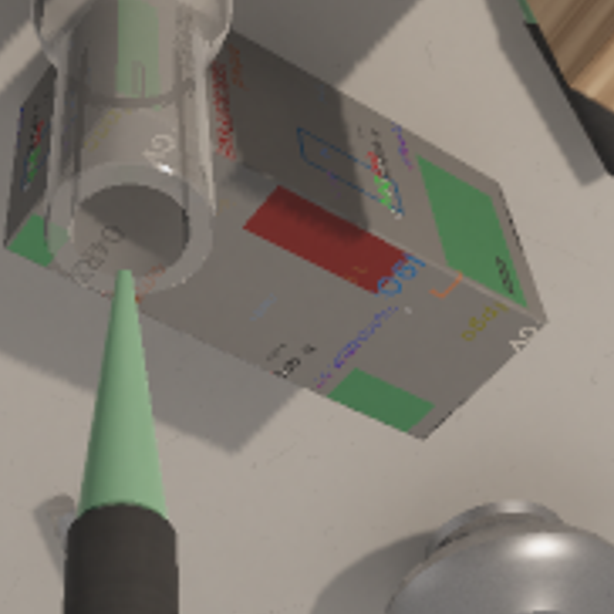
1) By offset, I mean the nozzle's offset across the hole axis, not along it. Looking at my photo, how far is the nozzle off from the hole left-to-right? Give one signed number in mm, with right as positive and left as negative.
-1 mm
